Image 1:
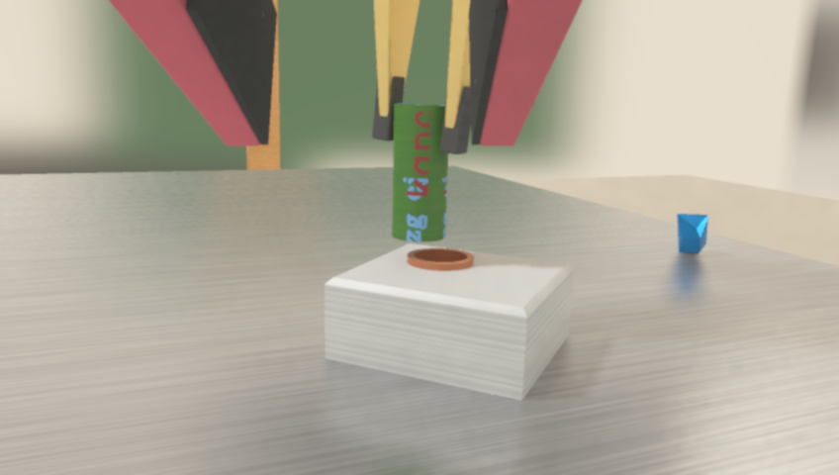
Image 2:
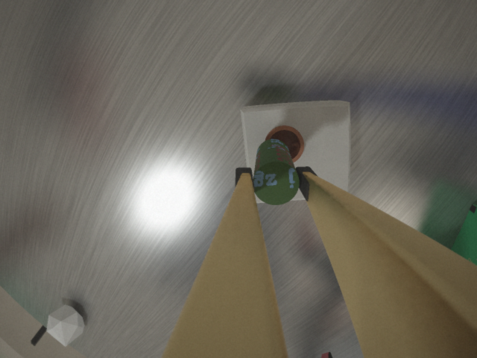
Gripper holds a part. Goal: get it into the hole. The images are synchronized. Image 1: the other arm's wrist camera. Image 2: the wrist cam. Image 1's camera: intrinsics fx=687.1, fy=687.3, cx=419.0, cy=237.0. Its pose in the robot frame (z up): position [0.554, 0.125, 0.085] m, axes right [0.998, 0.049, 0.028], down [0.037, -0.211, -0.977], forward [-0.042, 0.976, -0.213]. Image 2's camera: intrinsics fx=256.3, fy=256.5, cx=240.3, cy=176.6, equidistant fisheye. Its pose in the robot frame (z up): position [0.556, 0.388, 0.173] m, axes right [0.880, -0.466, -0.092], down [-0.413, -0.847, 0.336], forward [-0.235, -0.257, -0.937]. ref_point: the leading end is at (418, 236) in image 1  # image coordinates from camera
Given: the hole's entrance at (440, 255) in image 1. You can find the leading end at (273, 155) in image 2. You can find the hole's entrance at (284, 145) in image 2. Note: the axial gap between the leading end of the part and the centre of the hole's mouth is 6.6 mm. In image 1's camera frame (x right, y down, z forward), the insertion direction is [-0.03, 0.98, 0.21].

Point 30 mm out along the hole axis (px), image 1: (443, 168)
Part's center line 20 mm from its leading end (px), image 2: (274, 165)
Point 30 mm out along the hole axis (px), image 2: (289, 160)
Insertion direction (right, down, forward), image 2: [0.09, -0.34, 0.94]
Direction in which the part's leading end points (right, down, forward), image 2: [0.09, -0.34, 0.94]
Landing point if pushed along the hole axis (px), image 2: (272, 152)
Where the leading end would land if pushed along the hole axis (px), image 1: (418, 255)
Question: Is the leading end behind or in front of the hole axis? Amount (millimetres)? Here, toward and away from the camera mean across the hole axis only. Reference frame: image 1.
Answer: 0 mm
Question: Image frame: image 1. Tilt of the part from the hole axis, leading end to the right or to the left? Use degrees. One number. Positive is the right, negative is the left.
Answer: 0
